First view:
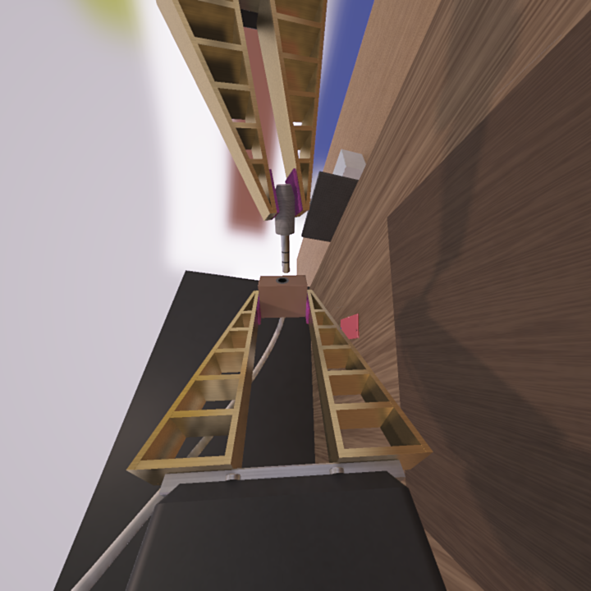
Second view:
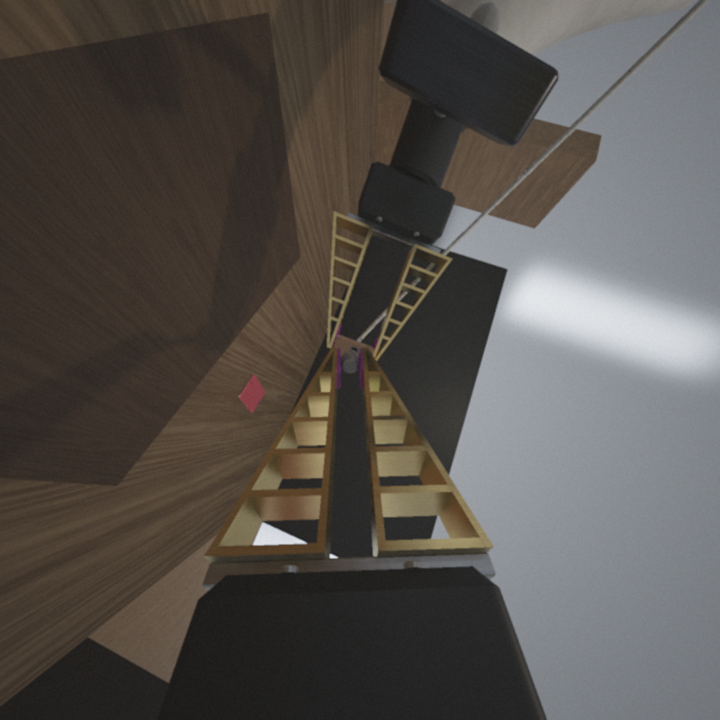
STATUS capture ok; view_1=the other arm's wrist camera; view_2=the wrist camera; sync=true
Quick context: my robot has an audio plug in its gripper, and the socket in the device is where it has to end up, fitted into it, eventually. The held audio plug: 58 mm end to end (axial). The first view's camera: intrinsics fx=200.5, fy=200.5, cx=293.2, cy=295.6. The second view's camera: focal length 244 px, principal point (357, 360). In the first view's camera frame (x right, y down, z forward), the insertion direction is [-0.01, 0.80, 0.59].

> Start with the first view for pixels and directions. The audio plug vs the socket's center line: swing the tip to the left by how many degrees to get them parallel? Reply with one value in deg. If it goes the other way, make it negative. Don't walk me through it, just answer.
1
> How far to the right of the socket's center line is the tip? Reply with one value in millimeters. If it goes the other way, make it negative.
3.0
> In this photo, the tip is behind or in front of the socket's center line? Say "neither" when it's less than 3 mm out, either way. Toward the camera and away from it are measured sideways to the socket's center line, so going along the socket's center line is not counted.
neither
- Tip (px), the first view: (286, 272)
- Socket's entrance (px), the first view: (282, 280)
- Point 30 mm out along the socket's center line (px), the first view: (281, 242)
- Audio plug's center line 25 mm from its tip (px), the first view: (285, 239)
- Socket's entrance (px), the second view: (353, 351)
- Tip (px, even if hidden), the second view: (349, 351)
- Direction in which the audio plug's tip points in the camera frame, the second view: [-0.03, -0.19, 0.98]
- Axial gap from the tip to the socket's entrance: 6.4 mm
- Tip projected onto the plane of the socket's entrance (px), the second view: (350, 351)
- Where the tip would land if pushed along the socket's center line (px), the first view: (286, 279)
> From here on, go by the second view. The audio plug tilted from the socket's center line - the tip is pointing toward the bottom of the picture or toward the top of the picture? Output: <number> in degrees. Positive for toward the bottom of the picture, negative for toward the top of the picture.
-2
